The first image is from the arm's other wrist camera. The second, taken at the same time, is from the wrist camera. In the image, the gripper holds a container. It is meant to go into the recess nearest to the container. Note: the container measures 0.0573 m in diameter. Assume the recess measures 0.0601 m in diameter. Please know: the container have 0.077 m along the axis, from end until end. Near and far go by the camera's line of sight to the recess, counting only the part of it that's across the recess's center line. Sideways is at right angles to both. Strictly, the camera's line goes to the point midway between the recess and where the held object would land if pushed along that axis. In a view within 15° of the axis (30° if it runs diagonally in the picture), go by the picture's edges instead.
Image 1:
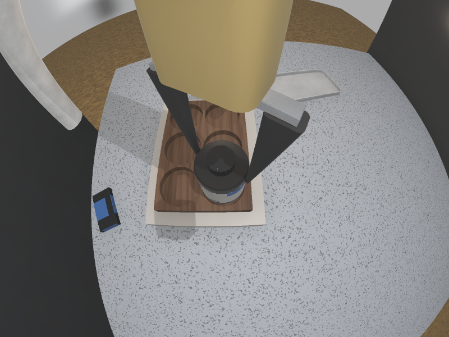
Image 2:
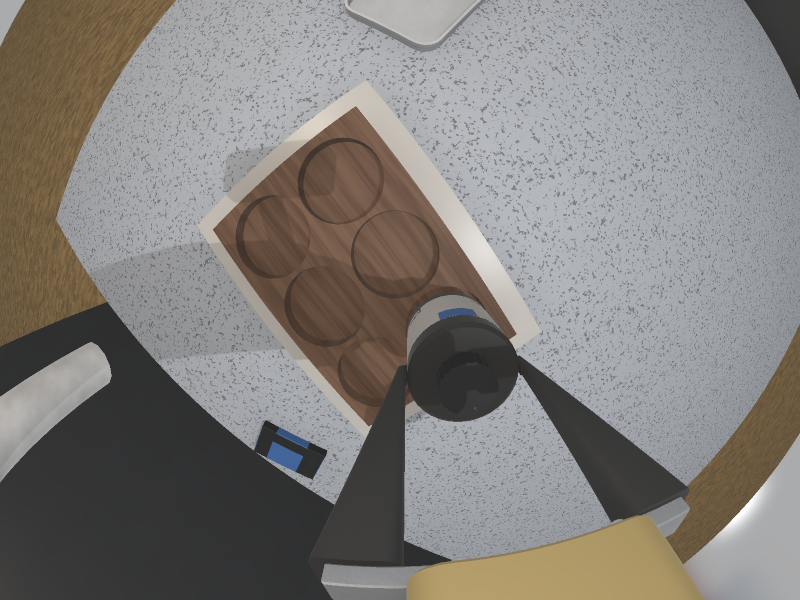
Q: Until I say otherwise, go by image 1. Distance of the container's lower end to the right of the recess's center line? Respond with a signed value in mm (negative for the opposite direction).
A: 0.0
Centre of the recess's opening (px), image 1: (223, 185)
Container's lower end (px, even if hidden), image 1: (222, 183)
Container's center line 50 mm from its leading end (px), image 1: (221, 169)
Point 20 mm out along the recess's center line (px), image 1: (222, 180)
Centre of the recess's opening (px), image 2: (447, 327)
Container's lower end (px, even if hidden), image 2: (449, 332)
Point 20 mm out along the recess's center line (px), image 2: (451, 337)
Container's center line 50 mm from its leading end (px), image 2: (460, 364)
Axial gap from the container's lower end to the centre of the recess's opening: 9.4 mm
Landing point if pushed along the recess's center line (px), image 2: (447, 327)
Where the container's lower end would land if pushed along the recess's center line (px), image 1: (223, 185)
